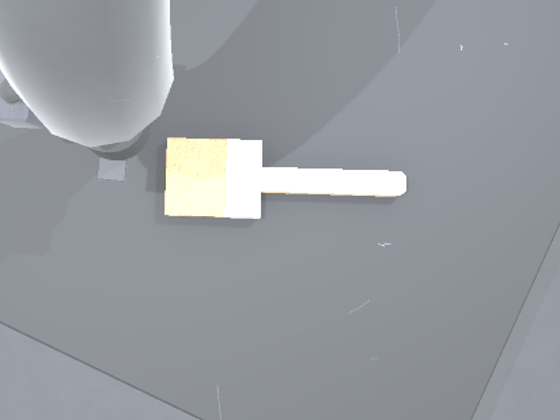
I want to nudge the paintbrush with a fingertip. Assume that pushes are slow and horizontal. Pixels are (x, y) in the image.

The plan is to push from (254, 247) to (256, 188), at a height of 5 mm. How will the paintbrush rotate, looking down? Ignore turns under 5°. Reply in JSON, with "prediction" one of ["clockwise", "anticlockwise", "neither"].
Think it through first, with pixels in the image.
In the image, it goes mostly up.
The center of mass is at (255, 179).
The push's line passes through the center of mass.
Pushing up, through the center of mass, slides it with almost no turn.
Answer: {"prediction": "neither"}
